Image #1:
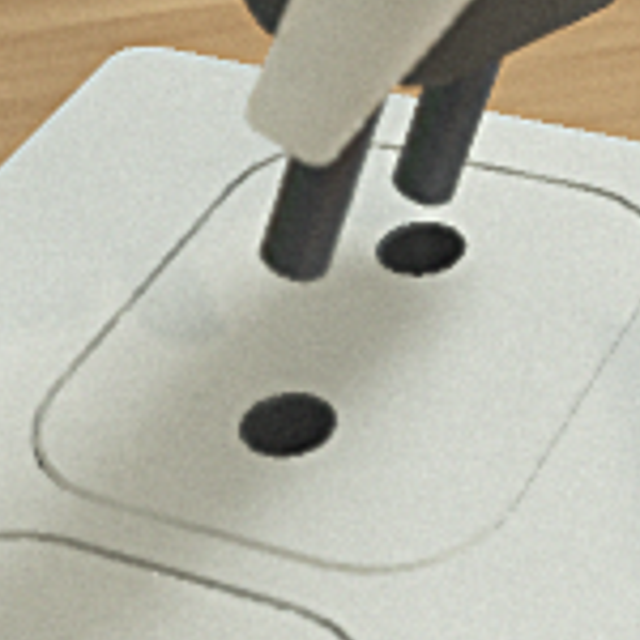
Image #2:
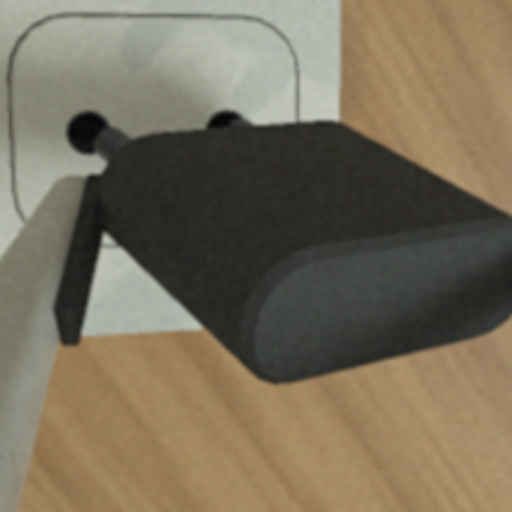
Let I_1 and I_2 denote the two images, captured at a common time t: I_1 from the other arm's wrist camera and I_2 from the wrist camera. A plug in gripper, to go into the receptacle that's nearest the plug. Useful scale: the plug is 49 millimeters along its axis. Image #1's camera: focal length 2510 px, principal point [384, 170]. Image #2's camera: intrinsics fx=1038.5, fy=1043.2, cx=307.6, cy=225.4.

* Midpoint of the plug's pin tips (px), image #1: [358, 229]
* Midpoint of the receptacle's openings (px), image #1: [357, 332]
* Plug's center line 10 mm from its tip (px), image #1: [407, 87]
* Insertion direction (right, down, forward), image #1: [0.09, 0.82, 0.57]
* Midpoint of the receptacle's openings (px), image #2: [159, 132]
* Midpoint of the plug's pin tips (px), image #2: [175, 137]
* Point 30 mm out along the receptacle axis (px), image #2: [184, 154]
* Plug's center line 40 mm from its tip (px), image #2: [352, 262]
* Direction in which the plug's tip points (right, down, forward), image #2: [-0.55, -0.39, 0.74]
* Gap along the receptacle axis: 7.2 mm
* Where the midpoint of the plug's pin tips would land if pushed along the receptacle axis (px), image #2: [170, 132]
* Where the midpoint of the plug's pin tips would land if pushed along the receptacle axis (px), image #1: [368, 319]
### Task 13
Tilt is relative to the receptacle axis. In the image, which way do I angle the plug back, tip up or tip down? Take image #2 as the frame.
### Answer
Tip down
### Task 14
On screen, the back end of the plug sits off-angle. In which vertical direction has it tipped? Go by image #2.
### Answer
Down
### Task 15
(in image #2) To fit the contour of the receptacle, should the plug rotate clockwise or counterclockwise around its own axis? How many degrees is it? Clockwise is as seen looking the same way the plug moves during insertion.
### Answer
Counterclockwise, 1°
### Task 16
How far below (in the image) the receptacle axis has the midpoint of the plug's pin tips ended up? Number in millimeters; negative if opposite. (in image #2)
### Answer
+0.1
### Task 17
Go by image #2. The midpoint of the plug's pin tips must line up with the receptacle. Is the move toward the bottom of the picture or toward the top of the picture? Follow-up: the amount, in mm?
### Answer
Up, 0.1 mm
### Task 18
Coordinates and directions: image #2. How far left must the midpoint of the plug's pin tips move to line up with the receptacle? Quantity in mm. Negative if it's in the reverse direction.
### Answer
+1.5
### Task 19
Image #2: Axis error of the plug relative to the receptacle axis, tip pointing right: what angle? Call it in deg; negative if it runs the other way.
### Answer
-21
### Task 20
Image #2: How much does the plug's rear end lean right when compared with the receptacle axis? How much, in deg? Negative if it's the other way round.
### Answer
+21
